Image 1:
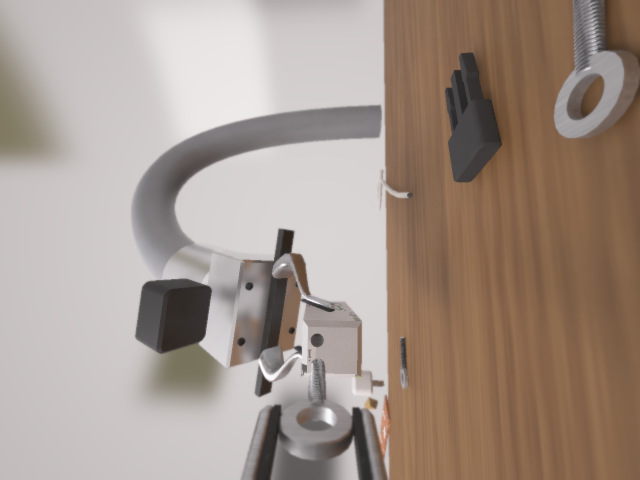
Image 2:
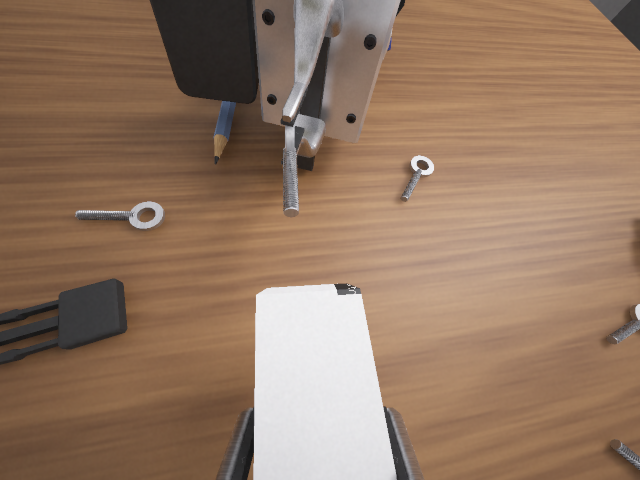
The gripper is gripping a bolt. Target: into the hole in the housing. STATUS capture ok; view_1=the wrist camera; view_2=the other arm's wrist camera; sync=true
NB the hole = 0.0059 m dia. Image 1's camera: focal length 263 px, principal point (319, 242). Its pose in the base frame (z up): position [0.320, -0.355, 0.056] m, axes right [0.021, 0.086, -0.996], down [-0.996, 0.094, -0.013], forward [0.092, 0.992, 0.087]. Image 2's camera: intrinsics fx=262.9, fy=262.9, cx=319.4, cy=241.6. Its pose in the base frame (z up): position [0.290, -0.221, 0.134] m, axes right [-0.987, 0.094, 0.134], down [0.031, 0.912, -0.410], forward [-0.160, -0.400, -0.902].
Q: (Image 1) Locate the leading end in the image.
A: (317, 365)

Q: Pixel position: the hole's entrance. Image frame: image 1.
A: (317, 340)

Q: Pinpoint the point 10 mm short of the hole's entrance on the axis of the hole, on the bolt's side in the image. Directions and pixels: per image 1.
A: (317, 347)

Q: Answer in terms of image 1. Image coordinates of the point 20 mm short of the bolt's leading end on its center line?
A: (317, 395)

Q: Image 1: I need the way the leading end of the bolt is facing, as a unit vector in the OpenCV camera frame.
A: [0.00, 0.06, 1.00]

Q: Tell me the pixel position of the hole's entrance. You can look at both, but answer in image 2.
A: (290, 292)

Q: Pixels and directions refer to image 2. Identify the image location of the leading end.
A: (291, 213)

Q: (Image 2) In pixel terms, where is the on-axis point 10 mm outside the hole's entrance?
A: (288, 257)

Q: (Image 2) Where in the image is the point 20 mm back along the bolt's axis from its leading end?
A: (290, 165)

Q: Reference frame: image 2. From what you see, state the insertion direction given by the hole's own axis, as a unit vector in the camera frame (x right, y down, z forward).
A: [0.11, 0.86, -0.50]

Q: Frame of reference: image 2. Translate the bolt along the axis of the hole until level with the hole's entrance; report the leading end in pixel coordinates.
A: (296, 291)

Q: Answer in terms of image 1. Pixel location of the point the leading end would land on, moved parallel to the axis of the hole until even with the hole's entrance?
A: (316, 343)

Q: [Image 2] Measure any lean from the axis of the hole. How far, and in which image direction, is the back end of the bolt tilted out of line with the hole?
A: 2° to the right

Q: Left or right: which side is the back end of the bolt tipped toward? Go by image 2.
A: Right

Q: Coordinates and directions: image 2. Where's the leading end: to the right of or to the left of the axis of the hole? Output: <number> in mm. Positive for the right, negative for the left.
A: +1.5

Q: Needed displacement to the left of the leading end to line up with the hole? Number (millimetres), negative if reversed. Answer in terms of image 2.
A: +1.5
